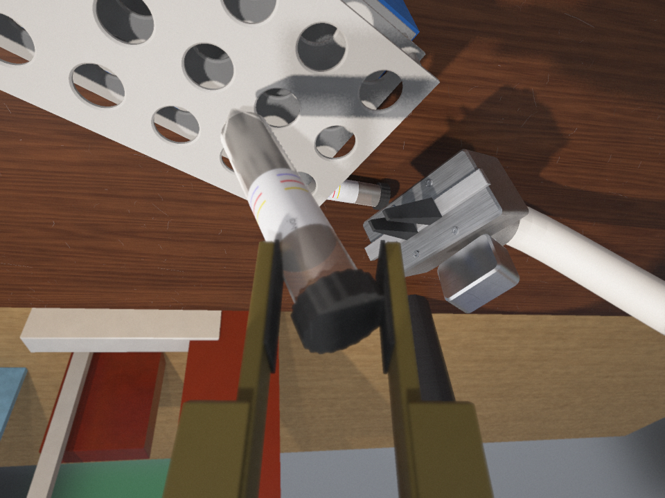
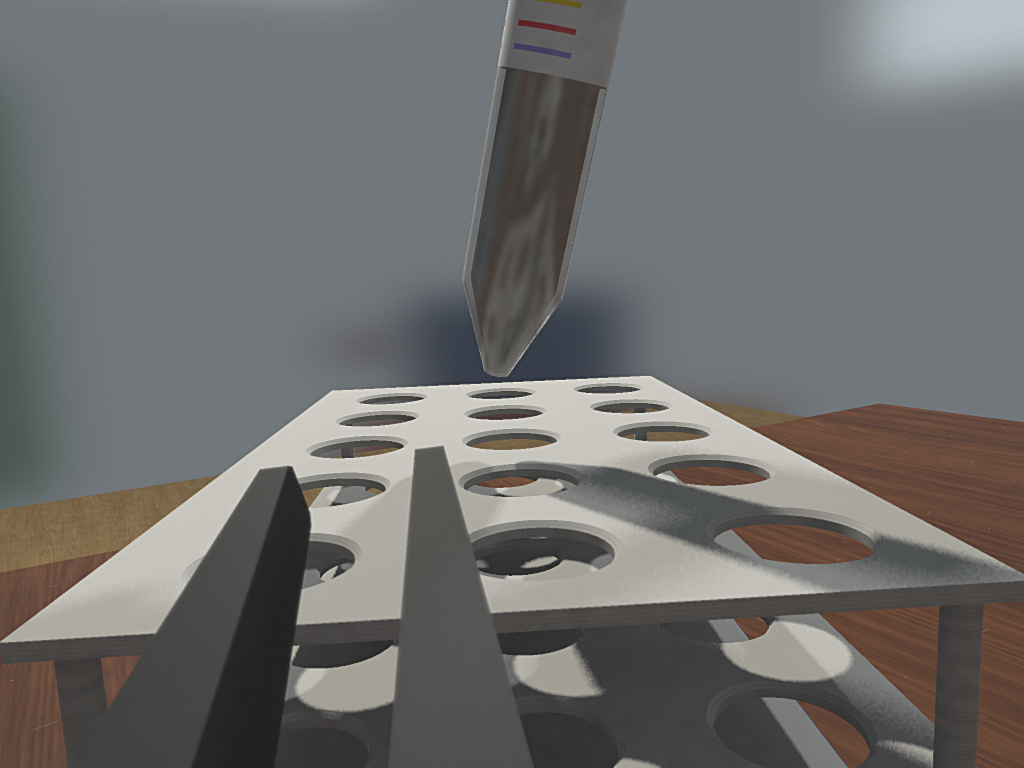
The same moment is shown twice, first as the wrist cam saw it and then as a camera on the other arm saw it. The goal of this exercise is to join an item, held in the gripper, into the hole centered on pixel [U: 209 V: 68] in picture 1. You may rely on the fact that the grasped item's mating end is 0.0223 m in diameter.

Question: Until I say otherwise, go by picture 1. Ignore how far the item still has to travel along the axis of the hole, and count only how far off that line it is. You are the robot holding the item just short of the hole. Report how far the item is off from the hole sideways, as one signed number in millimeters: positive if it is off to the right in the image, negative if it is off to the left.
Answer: +14 mm
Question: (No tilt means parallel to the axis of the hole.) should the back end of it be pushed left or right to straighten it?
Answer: left
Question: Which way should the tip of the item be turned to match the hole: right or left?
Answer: Right
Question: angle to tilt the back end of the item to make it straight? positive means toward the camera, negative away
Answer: -8°
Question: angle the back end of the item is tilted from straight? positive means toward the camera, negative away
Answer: +8°
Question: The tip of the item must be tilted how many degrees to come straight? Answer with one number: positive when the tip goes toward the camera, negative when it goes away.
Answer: +8°
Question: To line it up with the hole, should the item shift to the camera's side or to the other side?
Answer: the camera's side
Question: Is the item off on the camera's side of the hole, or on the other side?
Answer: the other side
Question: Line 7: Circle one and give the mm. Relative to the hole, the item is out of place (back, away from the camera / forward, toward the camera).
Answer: Back, away from the camera, 9 mm
